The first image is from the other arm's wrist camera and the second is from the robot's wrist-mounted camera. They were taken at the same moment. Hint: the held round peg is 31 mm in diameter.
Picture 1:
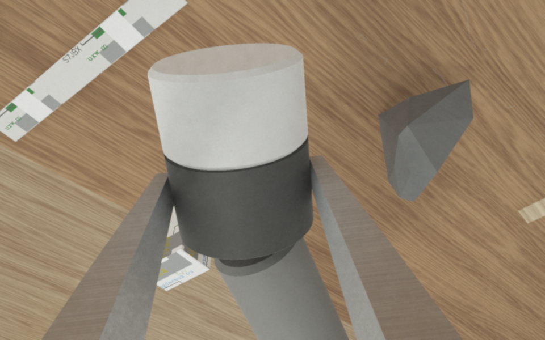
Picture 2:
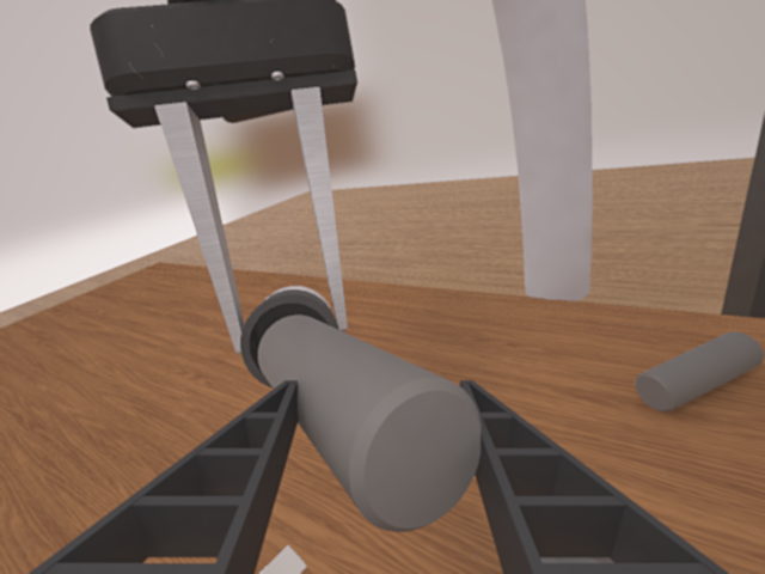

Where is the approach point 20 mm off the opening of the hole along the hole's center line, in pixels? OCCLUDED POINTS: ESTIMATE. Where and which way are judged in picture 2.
[289, 354]
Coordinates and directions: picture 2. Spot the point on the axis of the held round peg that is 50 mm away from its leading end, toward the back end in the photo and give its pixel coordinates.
[338, 386]
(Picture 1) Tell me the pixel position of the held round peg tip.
[253, 238]
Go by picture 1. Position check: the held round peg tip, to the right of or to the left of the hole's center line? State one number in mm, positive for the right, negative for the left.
2
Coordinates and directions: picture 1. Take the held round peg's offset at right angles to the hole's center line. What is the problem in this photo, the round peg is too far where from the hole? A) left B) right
B
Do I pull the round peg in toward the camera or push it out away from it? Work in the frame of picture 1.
Pull it in toward the camera, 2 mm.
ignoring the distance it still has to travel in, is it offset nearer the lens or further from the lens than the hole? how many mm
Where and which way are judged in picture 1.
further from the lens, 2 mm
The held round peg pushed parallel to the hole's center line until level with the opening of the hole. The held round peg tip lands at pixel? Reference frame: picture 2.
[295, 346]
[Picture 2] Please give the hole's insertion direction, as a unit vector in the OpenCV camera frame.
[-0.18, -0.08, 0.98]
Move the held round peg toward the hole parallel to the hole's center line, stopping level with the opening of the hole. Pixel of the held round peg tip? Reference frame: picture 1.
[251, 217]
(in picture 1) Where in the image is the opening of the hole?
[246, 221]
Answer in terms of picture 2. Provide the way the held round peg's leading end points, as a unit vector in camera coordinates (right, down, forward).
[-0.45, -0.08, 0.89]
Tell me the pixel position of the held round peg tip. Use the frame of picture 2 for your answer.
[295, 351]
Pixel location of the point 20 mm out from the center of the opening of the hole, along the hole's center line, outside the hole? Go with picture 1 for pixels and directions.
[253, 271]
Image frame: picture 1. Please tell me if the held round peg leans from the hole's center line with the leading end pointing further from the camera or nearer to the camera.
Nearer
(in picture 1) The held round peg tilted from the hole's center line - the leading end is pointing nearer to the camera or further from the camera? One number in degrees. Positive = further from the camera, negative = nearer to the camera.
-3
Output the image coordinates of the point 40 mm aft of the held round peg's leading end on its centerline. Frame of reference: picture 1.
[294, 318]
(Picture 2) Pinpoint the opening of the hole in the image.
[291, 343]
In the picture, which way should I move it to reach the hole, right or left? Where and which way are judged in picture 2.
left
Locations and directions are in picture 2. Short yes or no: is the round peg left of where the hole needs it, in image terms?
No
